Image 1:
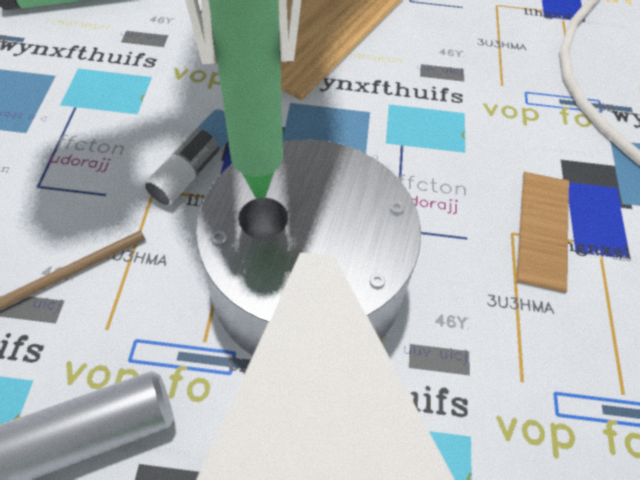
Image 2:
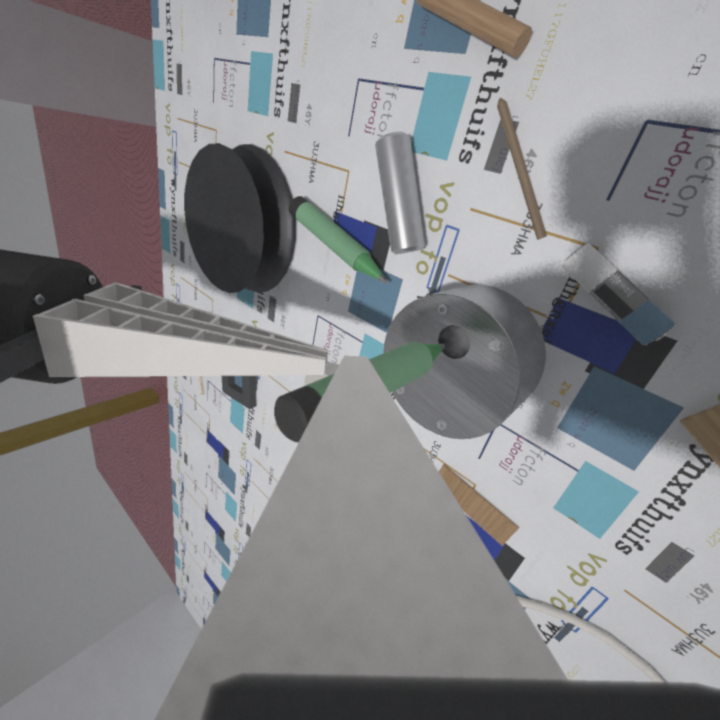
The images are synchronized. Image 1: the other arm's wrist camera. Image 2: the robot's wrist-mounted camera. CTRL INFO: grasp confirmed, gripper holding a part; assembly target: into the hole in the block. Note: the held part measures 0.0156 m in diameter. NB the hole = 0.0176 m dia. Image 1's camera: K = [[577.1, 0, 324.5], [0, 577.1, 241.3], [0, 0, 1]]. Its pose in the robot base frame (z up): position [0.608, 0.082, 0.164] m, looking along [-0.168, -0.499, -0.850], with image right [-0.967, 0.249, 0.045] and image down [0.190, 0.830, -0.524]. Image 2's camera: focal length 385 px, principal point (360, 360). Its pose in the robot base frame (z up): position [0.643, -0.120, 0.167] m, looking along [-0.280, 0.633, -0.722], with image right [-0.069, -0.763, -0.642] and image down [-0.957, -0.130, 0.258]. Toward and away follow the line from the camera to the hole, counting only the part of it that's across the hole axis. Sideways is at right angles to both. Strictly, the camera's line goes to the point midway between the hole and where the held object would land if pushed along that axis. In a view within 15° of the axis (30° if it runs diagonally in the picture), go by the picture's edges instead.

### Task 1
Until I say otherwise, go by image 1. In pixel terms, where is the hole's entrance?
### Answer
(263, 217)
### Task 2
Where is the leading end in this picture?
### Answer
(261, 203)
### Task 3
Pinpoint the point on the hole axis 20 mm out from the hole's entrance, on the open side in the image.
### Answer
(260, 182)
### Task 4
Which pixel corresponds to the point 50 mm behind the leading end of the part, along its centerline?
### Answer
(251, 93)
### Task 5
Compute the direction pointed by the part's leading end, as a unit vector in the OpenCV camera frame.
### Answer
[-0.05, 0.52, 0.85]
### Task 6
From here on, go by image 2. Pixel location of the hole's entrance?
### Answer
(453, 342)
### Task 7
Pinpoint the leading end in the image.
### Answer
(443, 345)
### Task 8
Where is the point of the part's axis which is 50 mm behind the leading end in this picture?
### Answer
(381, 375)
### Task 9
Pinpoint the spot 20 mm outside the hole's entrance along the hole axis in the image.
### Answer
(433, 351)
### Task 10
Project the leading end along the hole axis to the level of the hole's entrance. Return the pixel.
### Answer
(452, 341)
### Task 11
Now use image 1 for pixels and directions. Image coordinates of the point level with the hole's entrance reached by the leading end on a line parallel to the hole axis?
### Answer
(262, 218)
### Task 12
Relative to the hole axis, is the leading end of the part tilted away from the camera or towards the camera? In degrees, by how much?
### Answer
0°
